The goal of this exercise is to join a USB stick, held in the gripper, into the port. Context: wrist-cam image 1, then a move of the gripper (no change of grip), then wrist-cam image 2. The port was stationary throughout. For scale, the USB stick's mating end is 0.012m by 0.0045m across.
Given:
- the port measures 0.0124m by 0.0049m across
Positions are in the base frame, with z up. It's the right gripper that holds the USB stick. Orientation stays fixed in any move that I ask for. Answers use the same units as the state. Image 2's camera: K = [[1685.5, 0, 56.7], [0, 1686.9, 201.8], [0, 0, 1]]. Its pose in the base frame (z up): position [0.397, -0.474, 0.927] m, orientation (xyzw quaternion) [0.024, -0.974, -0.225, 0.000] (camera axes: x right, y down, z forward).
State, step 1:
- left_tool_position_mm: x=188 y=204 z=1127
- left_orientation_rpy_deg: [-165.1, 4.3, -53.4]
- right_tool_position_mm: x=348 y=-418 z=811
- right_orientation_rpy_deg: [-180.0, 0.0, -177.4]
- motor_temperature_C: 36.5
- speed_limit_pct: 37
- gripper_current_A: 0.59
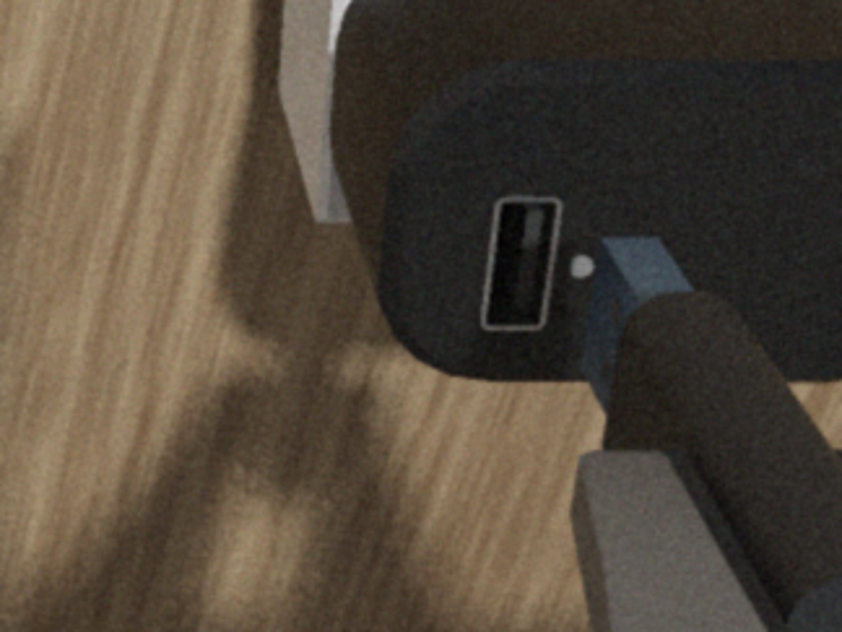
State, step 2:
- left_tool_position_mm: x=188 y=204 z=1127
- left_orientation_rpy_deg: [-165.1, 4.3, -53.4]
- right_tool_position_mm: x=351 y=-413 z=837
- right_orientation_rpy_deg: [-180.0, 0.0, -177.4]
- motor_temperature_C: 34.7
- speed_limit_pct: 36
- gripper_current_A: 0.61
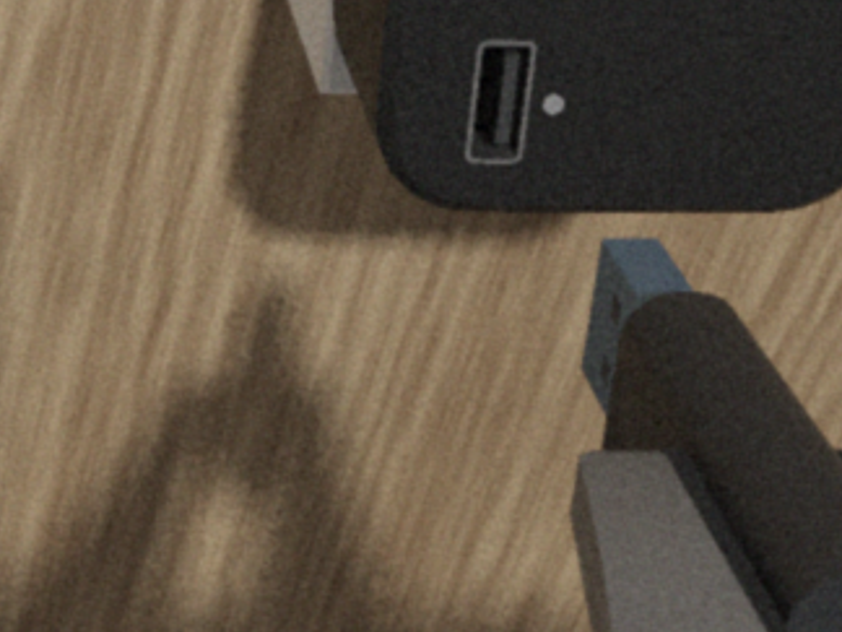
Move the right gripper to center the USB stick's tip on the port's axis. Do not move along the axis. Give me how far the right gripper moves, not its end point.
x=0 y=0 z=0

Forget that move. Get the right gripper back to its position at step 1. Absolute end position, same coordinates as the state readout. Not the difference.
x=348 y=-418 z=811
